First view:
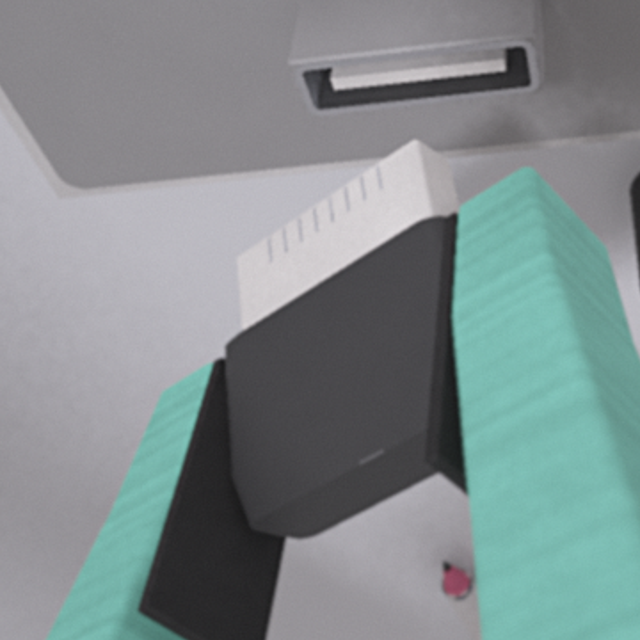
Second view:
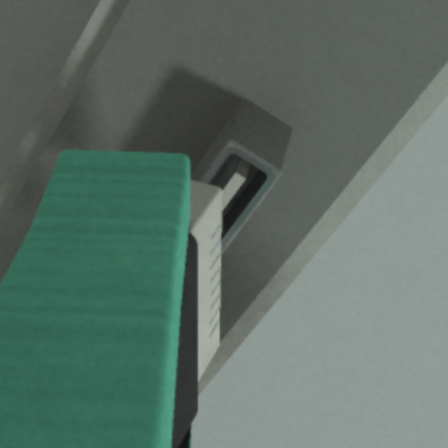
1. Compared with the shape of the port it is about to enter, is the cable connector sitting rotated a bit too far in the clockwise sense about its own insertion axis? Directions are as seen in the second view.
No
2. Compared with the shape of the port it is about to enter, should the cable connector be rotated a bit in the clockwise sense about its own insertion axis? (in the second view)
Yes
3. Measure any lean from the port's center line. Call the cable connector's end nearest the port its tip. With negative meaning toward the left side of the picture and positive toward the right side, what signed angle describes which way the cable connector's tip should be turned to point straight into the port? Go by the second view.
-10°
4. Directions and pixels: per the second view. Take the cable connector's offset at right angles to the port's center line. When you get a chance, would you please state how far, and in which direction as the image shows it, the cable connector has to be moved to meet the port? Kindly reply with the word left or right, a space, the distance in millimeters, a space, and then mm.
left 1.5 mm
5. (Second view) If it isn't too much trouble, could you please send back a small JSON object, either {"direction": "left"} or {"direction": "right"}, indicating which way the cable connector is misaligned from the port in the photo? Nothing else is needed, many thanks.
{"direction": "right"}
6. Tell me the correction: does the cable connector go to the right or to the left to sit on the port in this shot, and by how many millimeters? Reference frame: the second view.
To the left, 1.5 millimeters
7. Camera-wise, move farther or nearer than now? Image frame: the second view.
Farther
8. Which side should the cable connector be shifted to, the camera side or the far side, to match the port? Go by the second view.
The far side, 8.2 mm.
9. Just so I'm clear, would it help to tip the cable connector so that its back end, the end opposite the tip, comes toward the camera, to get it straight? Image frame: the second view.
Yes
